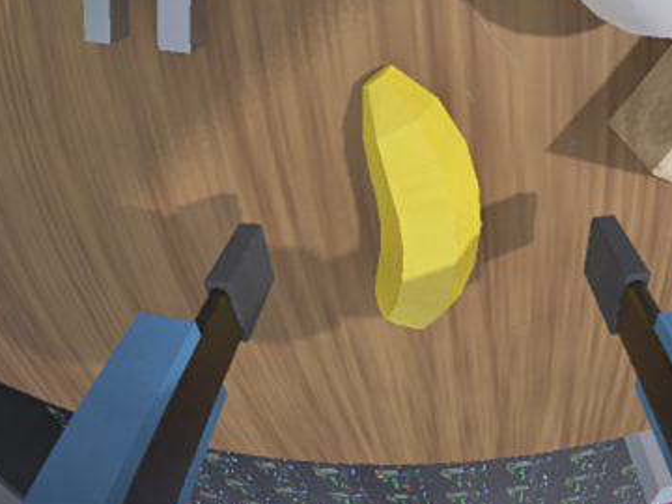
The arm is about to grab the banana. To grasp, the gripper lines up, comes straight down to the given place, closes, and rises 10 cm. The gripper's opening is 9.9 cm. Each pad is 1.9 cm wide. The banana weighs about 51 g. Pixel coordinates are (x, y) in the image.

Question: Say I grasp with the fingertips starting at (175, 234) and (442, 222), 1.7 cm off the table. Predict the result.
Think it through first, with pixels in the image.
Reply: Way in: a finger hits the banana at (457, 250).
Answer: A finger hits the banana on the way in.
